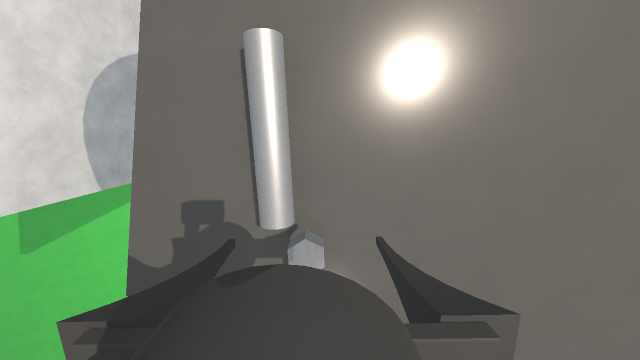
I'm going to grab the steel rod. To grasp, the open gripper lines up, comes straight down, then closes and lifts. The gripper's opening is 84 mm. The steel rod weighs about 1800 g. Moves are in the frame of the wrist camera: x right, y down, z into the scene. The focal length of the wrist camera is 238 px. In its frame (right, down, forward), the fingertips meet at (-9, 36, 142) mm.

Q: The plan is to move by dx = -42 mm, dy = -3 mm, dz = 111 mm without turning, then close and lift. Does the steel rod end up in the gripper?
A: No

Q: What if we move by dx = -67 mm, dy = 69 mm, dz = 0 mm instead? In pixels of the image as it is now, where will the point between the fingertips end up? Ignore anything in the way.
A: (193, 356)

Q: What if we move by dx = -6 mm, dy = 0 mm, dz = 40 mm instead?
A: (300, 227)

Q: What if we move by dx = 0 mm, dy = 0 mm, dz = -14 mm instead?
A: (303, 247)

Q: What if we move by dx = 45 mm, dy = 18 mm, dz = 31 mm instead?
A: (370, 254)

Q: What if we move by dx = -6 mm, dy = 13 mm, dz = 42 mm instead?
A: (301, 243)

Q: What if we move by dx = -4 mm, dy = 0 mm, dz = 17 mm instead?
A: (301, 234)

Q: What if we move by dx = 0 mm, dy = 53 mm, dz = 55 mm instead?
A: (309, 287)

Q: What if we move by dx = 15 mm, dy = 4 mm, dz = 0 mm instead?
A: (330, 247)
